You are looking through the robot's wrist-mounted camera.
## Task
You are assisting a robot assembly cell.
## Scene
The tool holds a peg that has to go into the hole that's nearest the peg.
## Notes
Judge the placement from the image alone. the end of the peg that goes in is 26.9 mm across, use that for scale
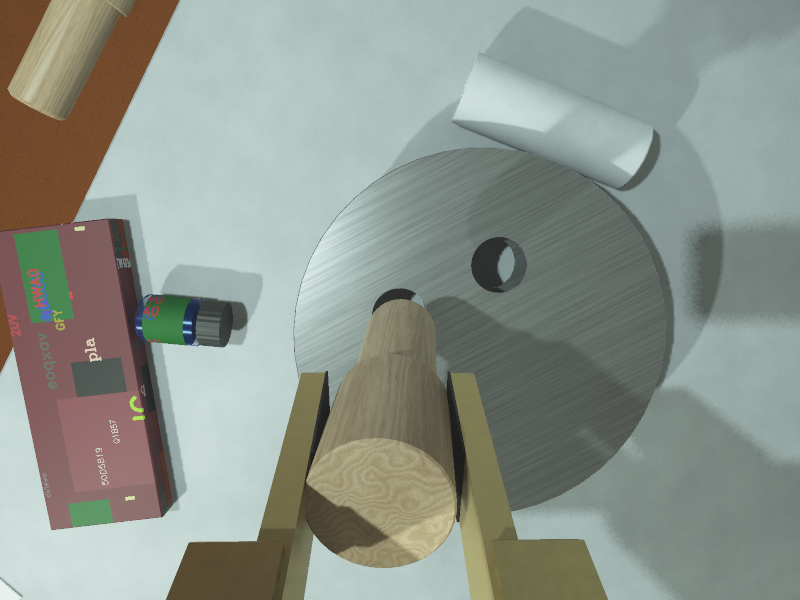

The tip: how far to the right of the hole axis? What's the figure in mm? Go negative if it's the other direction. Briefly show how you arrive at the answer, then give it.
Tip at (401, 329), hole at (399, 315)
Gap along the axis ≈ 44.3 mm
Pushed straight in, it lands at (399, 313)
Its miss has a component of 0.1 px to the left
Scale that way ≈ 2.05 px/mm
Offset = 0.1 / 2.05 = 0.0 mm
So: 0.0
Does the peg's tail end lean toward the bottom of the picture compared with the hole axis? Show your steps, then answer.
Tip at (401, 329)
50 mm back along its center line: (394, 385)
If it were straight, that would be at (405, 357)
The difference has a component of 28.4 px toward the bottom of the picture
At about 3.14 px/mm, that's 28.4 / 3.14 = 9.0 mm
Its tail end leans asin(9.0 / 50) = 10° that way, so its tip points toward the top of the picture
So: yes
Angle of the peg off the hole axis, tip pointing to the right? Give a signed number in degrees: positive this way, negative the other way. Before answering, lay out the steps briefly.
Tip at (401, 329)
50 mm back along its center line: (394, 385)
If it were straight, that would be at (405, 357)
The difference has a component of 10.6 px to the left
At about 3.22 px/mm, that's 10.6 / 3.22 = 3.3 mm
Its tail end leans asin(3.3 / 50) = 4° that way, so its tip points to the right
So: +4
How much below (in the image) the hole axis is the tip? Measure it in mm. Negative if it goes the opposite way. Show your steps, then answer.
Tip at (401, 329), hole at (399, 315)
Gap along the axis ≈ 44.3 mm
Pushed straight in, it lands at (399, 313)
Its miss has a component of 2.3 px toward the top of the picture
Scale that way ≈ 2.03 px/mm
Offset = 2.3 / 2.03 = 1.1 mm
So: -1.1
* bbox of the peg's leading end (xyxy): [373, 302, 429, 355]
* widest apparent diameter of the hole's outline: 55 px
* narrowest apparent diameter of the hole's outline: 54 px
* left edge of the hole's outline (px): (372, 315)
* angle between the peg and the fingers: 9 degrees
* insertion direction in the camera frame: [-0.02, -0.12, 0.99]
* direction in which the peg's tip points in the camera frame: [0.05, -0.30, 0.95]
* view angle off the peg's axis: 21 degrees
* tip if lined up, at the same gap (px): (401, 332)
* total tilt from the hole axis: 11 degrees
